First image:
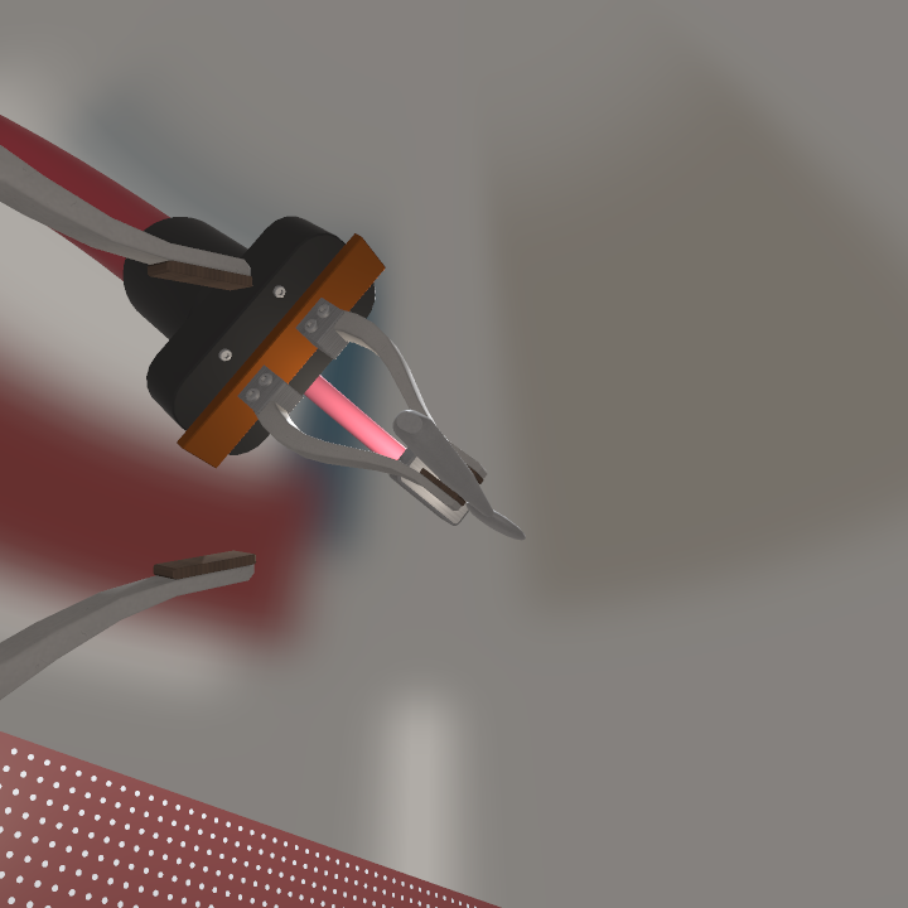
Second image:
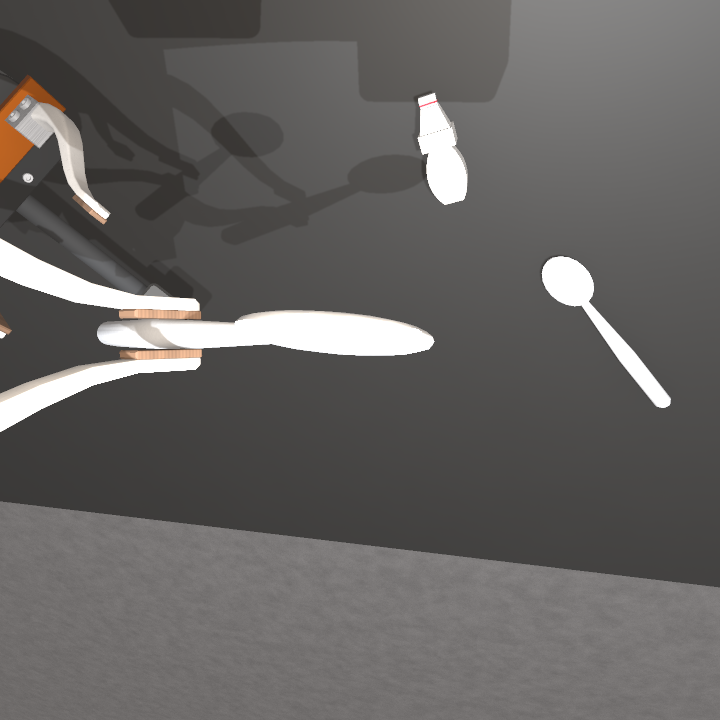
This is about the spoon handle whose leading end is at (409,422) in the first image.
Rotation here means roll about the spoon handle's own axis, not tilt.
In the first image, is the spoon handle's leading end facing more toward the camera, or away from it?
toward
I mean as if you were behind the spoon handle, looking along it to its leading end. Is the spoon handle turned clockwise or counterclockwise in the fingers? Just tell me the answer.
clockwise
